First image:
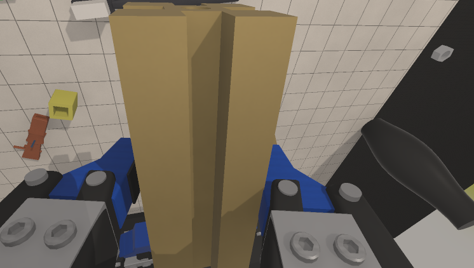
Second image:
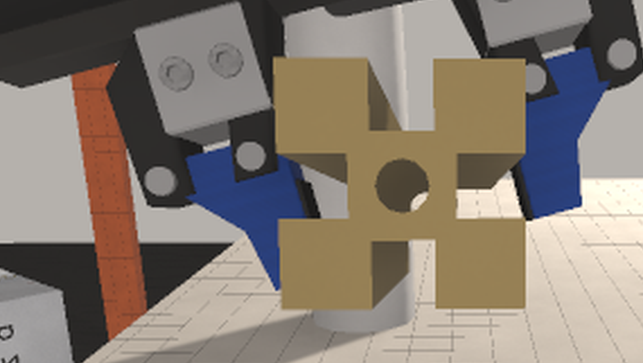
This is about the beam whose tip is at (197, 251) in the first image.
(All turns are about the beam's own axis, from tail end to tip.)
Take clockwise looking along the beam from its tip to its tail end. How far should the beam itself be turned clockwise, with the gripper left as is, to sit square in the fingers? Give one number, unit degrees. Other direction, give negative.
-15
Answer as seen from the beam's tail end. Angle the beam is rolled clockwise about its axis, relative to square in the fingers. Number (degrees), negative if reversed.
-15
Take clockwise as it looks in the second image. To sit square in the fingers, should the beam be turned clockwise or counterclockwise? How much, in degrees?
Counterclockwise, 15 degrees
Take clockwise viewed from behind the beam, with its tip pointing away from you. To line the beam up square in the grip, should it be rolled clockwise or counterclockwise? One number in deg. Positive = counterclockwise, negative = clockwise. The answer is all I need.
-15
